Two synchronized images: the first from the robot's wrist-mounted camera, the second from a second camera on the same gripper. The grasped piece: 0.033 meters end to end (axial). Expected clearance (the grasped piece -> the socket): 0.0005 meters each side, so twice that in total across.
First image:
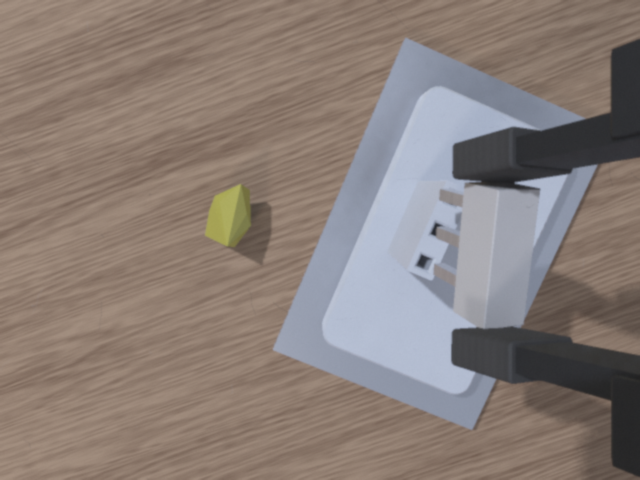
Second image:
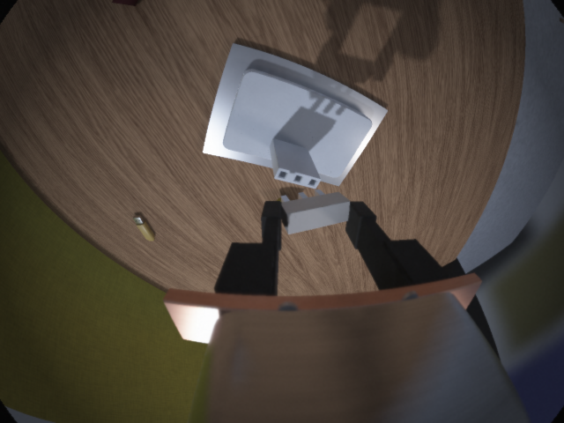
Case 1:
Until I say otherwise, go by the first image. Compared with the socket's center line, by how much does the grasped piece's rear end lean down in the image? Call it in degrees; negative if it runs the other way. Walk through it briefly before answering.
Leading end at [441, 232]
30 mm back along its center line: [504, 258]
If it were straight, that would be at [471, 243]
The difference has a component of 15.9 px down in the image
At about 3.83 px/mm, that's 15.9 / 3.83 = 4.2 mm
Its rear end leans asin(4.2 / 30) = 8° that way, so its leading end points up in the image
So: +8
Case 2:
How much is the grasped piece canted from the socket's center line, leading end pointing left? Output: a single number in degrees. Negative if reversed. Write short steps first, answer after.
Leading end at [441, 232]
30 mm back along its center line: [504, 258]
If it were straight, that would be at [471, 243]
The difference has a component of 35.9 px right
At about 3.84 px/mm, that's 35.9 / 3.84 = 9.3 mm
Its rear end leans asin(9.3 / 30) = 18° that way, so its leading end points left
So: +18
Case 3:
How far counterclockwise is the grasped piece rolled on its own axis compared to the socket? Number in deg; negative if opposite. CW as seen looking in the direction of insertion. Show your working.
Across its leading end, its midline runs from [438, 274] to [444, 188]
Matched to the socket, that would run from [423, 272] to [459, 191]
So it's rolled about 23° counterclockwise
So: +23
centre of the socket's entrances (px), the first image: [439, 230]
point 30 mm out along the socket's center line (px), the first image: [466, 240]
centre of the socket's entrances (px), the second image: [298, 178]
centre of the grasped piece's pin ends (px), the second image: [300, 194]
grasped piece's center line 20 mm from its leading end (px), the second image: [311, 207]
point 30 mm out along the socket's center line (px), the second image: [307, 208]
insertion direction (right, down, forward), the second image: [-0.13, -0.71, 0.69]
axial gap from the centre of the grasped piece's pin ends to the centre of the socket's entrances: 14.0 mm
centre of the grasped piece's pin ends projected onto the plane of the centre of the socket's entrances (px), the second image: [297, 182]
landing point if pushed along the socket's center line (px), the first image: [430, 228]
